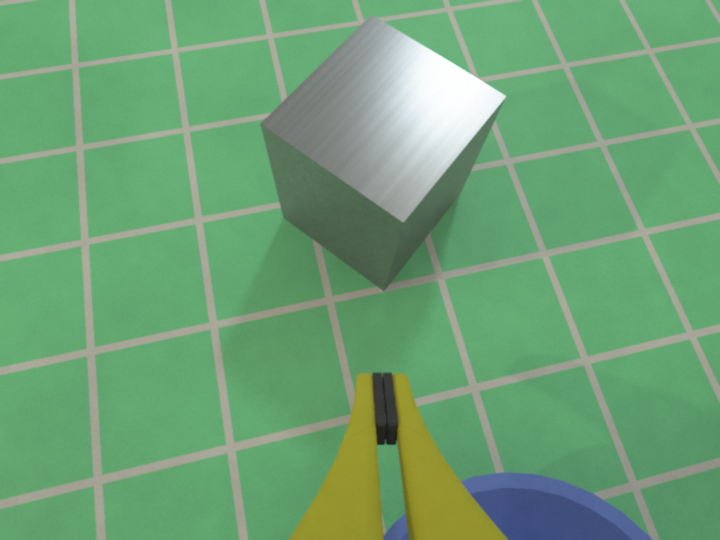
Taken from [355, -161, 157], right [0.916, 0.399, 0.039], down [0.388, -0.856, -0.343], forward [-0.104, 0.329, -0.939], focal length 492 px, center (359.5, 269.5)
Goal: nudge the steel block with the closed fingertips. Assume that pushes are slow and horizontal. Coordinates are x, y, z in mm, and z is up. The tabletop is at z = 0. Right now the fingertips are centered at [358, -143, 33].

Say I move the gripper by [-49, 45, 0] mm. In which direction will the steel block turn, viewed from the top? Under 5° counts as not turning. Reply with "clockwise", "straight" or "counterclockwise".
clockwise

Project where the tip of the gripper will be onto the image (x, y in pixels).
[283, 167]

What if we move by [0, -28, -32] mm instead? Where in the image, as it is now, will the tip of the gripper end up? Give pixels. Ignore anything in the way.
[335, 486]

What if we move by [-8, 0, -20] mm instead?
[349, 378]
